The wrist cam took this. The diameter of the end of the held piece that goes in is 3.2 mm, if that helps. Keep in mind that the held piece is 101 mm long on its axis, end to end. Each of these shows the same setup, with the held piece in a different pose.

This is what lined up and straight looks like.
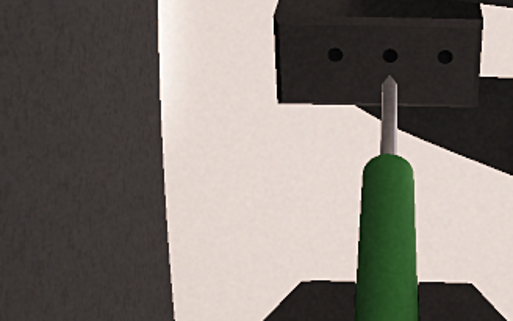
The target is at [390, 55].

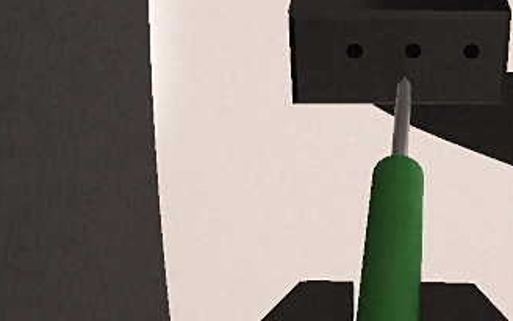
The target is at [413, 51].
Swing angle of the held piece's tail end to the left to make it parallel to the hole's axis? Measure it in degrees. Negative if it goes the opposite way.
-3
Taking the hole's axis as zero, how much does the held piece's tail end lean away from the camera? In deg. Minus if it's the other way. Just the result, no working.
-1
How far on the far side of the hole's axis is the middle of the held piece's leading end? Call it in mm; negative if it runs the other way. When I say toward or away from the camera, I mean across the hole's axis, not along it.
6.3
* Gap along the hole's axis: 0.2 mm

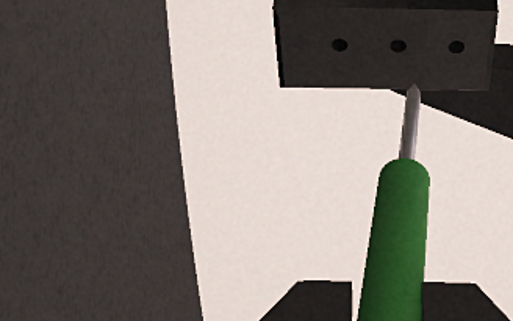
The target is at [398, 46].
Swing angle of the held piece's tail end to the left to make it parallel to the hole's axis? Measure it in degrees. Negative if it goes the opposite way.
-3
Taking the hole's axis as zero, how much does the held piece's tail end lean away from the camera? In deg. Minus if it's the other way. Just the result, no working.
-16
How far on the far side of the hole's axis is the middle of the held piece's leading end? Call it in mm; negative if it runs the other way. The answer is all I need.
8.8
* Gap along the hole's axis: 2.9 mm

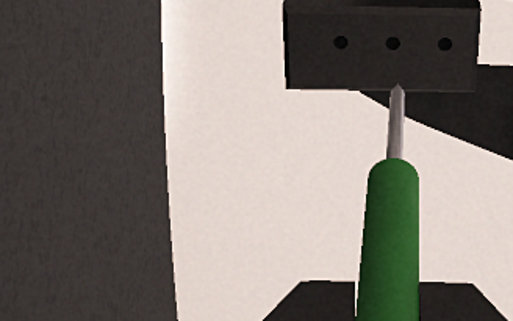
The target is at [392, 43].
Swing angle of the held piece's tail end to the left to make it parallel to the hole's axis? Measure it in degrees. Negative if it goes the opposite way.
-1
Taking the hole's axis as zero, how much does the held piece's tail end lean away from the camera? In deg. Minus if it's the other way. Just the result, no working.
-2
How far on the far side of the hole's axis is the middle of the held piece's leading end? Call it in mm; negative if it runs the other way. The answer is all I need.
0.2
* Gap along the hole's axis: 21.7 mm

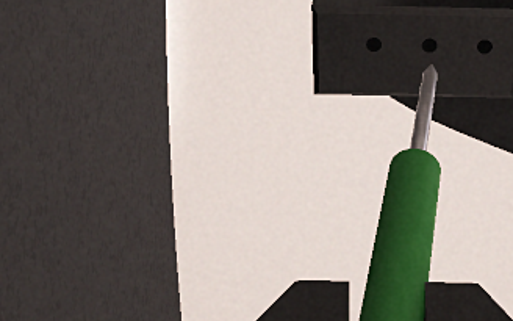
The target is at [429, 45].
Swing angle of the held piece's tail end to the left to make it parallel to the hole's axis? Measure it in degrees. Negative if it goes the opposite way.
-6
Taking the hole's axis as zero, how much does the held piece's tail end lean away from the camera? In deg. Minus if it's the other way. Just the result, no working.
2
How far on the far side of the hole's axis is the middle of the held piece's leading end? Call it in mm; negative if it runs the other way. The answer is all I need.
-0.1
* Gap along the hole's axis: 10.3 mm

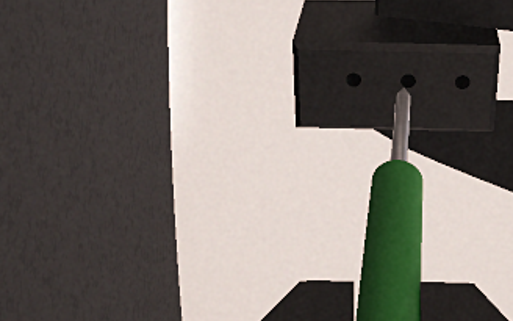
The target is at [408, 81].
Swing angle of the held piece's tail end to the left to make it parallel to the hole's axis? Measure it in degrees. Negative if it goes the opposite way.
-2
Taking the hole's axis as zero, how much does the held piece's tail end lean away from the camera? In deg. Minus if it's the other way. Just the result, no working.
-2
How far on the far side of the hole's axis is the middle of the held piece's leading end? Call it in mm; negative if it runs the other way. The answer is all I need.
-3.0
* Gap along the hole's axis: 9.7 mm

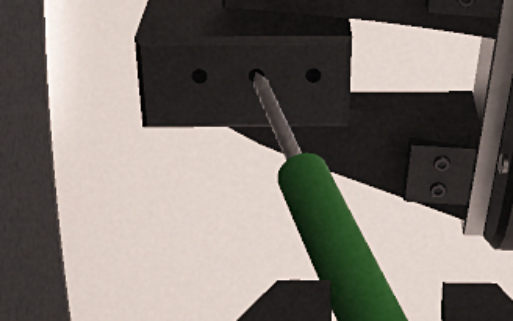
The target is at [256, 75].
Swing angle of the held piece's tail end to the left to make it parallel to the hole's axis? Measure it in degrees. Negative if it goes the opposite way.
13
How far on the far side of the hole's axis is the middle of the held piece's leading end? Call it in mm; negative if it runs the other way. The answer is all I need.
-2.9
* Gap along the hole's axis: 4.3 mm

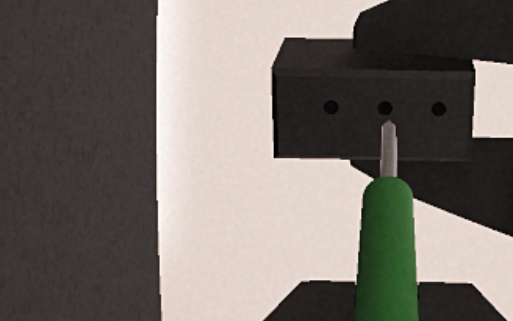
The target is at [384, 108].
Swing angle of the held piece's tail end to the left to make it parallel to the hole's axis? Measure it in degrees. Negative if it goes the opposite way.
0
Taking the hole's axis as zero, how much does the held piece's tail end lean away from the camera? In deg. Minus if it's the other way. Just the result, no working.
0
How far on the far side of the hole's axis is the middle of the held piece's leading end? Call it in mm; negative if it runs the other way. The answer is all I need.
-0.4
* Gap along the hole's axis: 9.5 mm
